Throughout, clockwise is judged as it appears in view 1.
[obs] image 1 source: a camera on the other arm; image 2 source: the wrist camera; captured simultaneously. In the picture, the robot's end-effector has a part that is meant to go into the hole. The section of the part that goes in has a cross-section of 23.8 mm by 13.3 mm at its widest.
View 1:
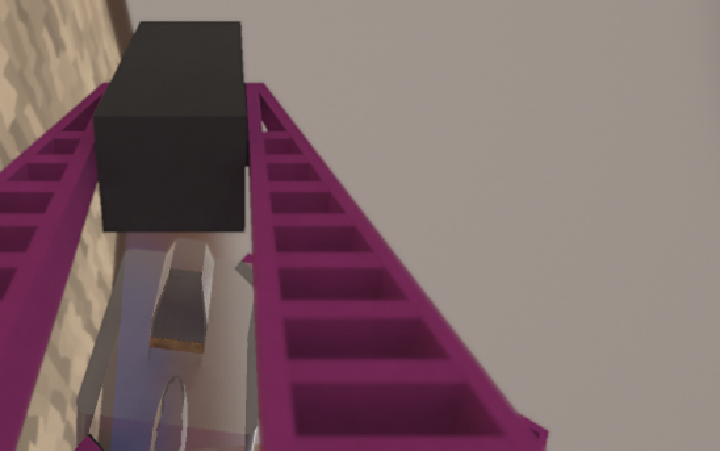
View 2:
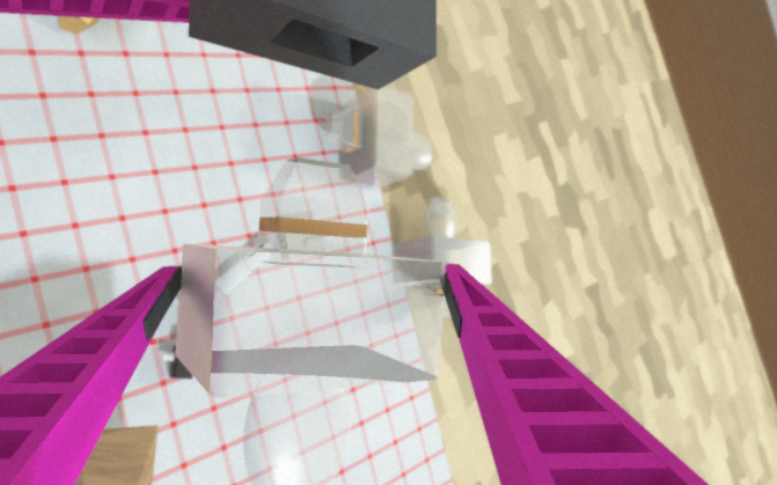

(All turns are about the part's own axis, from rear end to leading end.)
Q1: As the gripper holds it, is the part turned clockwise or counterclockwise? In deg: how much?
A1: counterclockwise, 29°
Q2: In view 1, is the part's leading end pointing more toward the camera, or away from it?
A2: toward
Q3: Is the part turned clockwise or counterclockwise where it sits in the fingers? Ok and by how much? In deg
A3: counterclockwise, 29°
